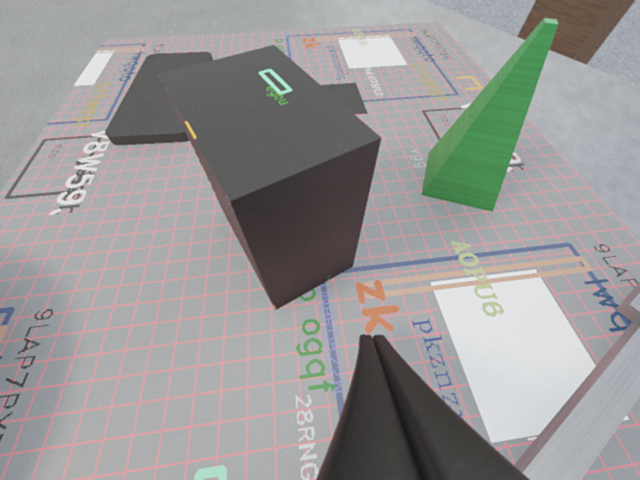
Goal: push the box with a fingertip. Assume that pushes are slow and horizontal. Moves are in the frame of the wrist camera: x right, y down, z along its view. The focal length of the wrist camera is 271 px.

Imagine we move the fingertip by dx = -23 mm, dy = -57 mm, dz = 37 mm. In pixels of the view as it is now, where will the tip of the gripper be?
[321, 231]

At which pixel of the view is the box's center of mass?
[274, 189]

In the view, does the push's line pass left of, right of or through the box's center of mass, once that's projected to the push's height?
Right of it

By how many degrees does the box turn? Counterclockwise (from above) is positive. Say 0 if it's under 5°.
19

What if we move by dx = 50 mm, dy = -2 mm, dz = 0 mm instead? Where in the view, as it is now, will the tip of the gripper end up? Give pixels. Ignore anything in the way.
[477, 345]

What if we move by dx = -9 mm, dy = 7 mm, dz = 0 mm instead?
[351, 362]

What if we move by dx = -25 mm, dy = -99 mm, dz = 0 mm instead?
[319, 139]

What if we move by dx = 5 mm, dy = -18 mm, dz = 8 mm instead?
[378, 306]
